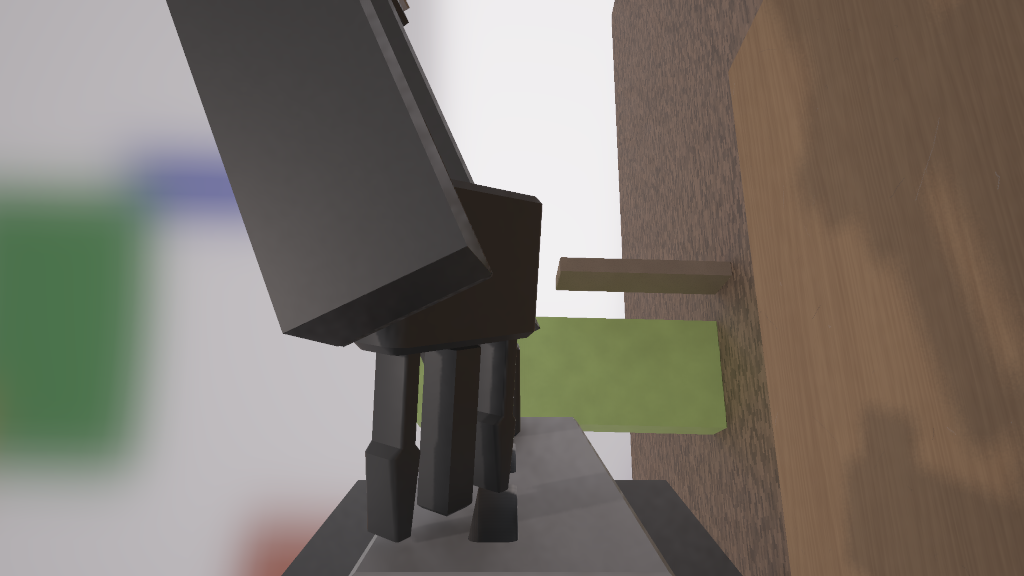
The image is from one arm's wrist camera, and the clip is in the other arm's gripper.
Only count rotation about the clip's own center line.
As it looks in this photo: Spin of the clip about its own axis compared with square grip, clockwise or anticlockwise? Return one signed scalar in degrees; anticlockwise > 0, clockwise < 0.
-23.5
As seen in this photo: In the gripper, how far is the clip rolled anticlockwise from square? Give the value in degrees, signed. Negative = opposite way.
-23.5
